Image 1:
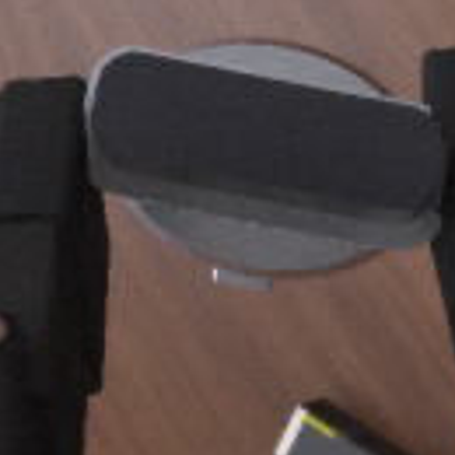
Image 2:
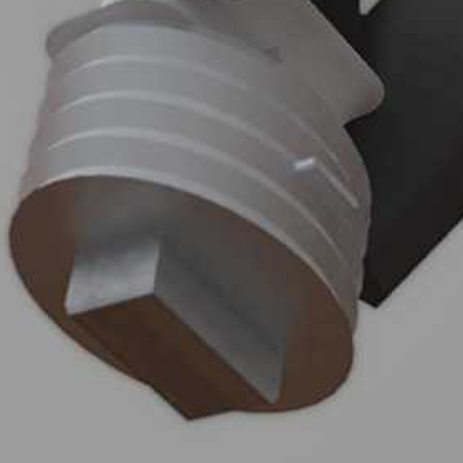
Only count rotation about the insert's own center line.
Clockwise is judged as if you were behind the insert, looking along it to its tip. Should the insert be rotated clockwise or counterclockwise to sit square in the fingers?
counterclockwise
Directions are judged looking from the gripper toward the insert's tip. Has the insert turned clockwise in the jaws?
yes
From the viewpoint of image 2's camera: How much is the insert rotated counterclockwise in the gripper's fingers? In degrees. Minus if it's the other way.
16
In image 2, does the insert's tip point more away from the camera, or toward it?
toward
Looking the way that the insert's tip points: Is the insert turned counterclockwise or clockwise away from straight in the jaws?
clockwise
